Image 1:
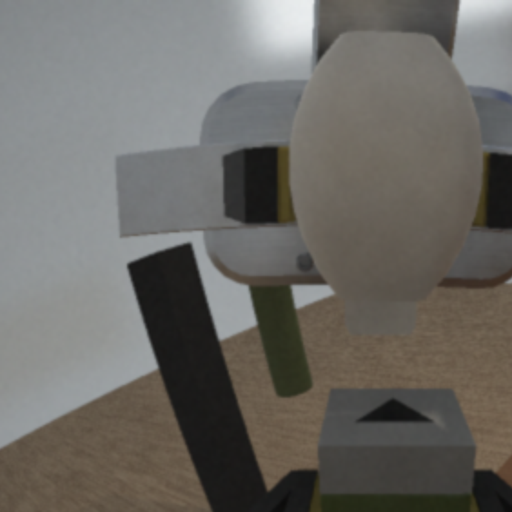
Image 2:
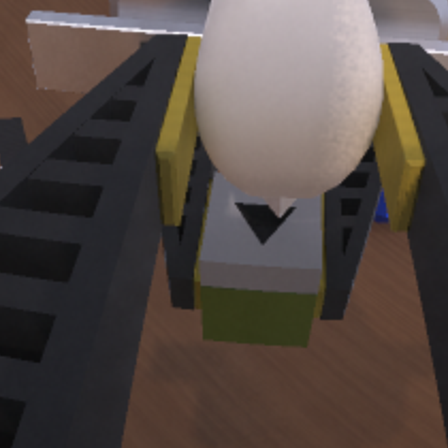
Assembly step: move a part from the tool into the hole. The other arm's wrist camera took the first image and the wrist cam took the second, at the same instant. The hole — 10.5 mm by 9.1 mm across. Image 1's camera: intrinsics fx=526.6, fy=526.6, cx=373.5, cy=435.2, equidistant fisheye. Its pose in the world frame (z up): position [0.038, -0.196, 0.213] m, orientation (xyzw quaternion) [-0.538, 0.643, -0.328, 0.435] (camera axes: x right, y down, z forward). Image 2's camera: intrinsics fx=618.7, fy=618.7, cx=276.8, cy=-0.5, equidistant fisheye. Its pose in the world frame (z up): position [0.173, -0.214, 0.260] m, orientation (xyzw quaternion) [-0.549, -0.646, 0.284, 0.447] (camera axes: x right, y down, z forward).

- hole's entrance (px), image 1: (394, 413)
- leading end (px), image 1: (379, 330)
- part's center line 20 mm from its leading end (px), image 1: (382, 182)
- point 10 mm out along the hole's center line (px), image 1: (395, 340)
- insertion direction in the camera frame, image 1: [0.00, 0.91, 0.41]
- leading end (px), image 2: (279, 197)
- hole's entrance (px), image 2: (264, 218)
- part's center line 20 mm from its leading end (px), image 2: (286, 81)
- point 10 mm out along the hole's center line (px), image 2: (267, 174)
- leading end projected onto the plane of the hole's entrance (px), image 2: (275, 241)
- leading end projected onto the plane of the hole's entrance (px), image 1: (379, 400)

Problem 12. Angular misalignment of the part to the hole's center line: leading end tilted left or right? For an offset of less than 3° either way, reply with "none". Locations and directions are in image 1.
none

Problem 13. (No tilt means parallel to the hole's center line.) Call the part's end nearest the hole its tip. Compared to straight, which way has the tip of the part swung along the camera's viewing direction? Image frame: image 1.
Away from the camera

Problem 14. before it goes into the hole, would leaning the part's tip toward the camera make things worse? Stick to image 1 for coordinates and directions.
no

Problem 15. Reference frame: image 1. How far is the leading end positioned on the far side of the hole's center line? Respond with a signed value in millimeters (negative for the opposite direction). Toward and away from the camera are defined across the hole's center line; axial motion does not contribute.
5.0

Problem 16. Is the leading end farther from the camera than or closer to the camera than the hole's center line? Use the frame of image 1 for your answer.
farther

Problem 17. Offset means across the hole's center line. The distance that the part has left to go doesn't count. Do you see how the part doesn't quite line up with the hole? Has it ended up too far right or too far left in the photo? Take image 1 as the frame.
It's ended up too far left.

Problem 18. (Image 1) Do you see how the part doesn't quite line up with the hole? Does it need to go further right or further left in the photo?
It needs to go further right.
